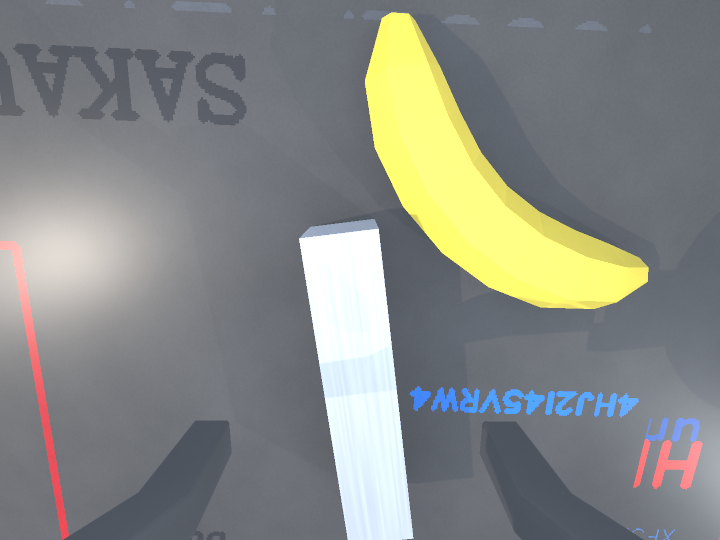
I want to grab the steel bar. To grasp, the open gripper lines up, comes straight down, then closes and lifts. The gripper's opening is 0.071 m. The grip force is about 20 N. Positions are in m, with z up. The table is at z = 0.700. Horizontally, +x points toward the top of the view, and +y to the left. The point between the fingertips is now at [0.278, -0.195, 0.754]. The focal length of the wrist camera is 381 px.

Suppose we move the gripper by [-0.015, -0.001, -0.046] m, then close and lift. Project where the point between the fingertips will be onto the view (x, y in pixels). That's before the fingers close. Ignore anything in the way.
[358, 396]

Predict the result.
It's held firmly, and lifts cleanly.
